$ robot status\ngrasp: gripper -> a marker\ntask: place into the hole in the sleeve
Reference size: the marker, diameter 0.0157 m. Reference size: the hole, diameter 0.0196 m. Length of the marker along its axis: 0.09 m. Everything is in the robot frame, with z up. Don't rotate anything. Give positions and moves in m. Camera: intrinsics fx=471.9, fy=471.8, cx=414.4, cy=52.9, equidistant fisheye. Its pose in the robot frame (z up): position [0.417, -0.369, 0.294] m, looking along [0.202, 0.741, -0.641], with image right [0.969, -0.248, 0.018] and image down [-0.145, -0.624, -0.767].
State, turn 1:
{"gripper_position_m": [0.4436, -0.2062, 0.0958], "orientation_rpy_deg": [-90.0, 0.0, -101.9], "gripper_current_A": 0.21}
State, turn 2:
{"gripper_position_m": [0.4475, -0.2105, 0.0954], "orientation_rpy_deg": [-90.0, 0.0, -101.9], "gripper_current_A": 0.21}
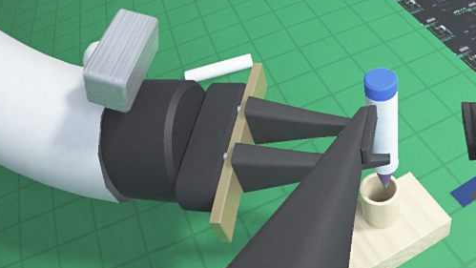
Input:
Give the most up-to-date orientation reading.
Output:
[-90.0, 0.0, -101.9]
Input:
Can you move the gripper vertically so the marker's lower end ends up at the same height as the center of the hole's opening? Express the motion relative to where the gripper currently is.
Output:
[0.0000, 0.0000, -0.0013]
